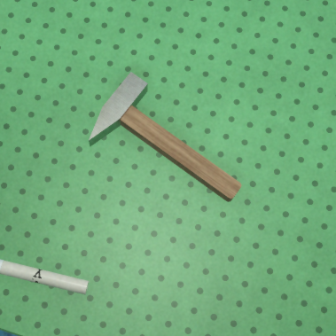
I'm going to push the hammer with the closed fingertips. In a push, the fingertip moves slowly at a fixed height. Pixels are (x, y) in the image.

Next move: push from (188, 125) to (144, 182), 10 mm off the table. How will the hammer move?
It slides, and turns clockwise by about 40° (seen from above).
